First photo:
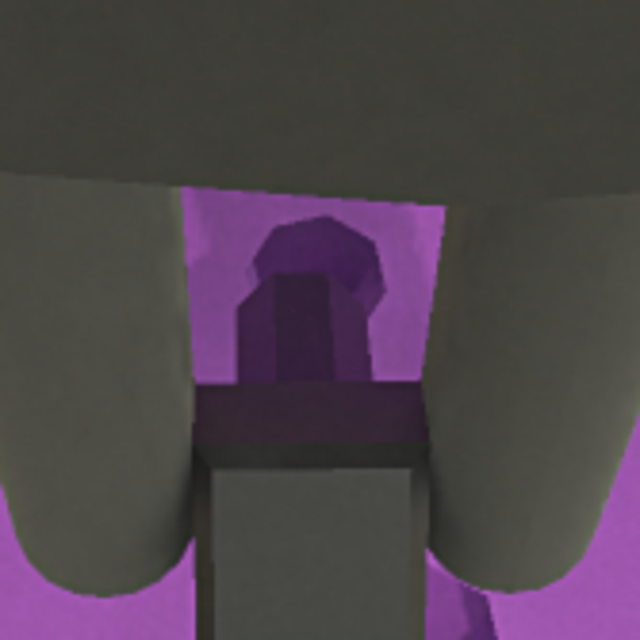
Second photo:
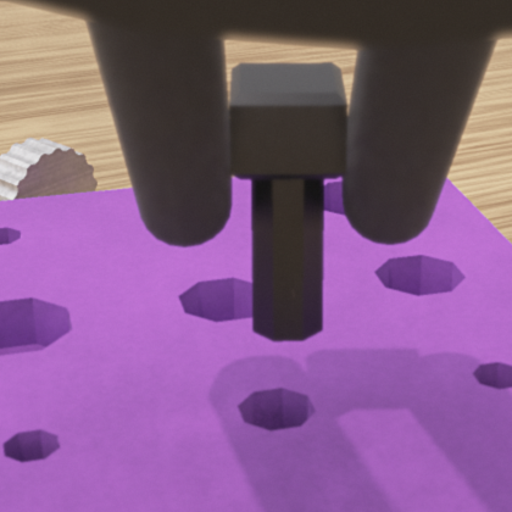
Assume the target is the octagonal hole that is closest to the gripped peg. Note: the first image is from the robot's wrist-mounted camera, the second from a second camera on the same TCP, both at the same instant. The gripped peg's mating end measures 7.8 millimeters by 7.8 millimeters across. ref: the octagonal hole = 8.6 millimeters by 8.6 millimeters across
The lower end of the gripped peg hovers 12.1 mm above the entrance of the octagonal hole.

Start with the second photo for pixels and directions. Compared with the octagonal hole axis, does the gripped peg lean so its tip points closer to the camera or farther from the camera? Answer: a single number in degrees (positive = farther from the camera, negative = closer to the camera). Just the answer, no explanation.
0

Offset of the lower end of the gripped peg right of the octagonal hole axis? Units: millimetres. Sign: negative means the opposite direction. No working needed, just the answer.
1

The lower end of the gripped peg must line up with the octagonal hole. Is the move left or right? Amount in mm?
Left, 1 mm

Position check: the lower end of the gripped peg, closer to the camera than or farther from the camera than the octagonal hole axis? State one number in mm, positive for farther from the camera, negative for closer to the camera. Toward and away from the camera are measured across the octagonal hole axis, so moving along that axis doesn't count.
-2
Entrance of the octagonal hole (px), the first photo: [316, 281]
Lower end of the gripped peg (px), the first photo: [300, 331]
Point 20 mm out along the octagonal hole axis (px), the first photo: [324, 409]
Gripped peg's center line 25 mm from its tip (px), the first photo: [309, 520]
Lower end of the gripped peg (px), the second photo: [287, 324]
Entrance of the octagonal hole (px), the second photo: [276, 408]
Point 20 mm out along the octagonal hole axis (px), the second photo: [276, 255]
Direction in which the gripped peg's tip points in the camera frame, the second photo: [-0.01, 0.92, 0.40]
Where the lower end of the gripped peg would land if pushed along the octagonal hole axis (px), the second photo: [287, 416]
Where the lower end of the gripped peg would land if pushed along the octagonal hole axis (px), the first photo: [297, 258]
